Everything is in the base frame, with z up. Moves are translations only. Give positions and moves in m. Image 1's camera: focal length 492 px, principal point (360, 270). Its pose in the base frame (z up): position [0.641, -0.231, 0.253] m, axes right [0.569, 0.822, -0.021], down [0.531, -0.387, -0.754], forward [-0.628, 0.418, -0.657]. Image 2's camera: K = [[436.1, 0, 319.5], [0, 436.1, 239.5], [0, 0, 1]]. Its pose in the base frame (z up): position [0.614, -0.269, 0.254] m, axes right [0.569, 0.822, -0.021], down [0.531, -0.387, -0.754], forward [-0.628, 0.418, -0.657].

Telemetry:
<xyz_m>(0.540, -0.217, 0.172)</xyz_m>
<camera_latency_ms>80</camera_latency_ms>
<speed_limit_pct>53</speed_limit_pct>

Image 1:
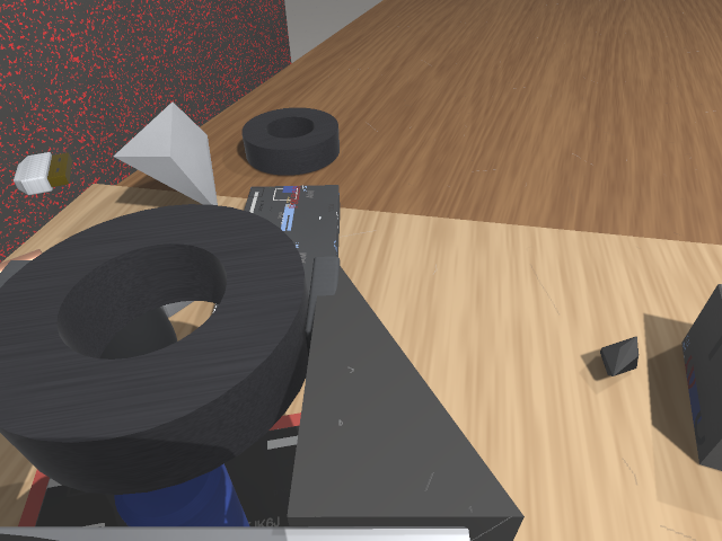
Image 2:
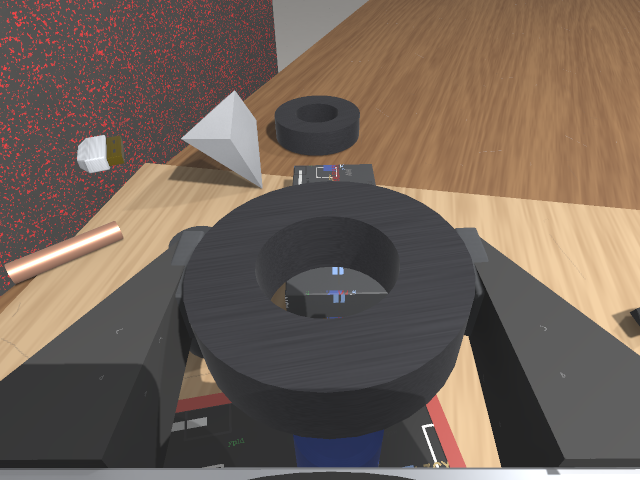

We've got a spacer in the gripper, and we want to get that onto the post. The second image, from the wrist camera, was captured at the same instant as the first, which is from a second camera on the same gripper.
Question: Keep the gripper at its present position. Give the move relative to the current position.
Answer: (0.000, 0.000, 0.000)
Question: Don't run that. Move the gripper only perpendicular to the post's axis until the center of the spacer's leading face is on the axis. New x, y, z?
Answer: (0.559, -0.229, 0.172)
